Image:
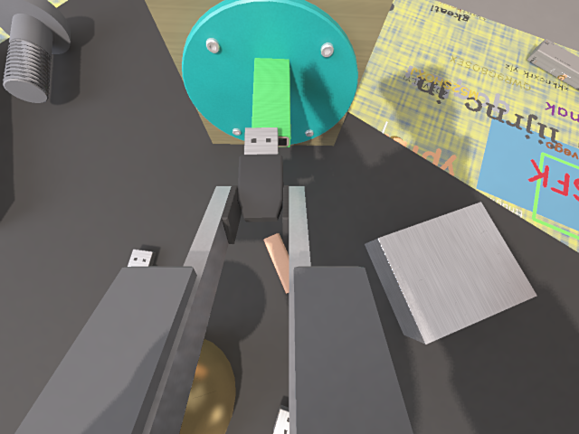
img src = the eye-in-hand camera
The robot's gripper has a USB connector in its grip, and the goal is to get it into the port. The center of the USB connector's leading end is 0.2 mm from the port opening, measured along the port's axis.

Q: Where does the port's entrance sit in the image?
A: (271, 141)

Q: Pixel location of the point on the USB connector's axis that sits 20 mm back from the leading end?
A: (261, 179)

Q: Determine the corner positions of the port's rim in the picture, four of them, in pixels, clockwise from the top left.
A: (255, 137), (287, 138), (286, 145), (256, 144)

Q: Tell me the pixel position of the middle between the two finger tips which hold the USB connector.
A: (261, 198)

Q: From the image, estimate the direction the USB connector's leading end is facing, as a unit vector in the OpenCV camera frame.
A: [-0.03, -0.96, 0.28]

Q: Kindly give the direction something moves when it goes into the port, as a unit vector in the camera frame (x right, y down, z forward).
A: [-0.01, -0.96, 0.27]

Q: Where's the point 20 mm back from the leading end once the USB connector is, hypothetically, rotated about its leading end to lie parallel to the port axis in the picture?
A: (260, 179)

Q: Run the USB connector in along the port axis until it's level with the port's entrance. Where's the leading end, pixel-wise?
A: (262, 130)

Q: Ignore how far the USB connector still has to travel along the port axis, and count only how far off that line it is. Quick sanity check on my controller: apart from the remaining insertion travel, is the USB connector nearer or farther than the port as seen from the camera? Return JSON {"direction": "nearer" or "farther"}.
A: {"direction": "nearer"}

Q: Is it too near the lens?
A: Yes

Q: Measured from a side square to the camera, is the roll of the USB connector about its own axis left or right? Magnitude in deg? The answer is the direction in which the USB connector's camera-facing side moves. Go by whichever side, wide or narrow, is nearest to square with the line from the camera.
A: 7° left
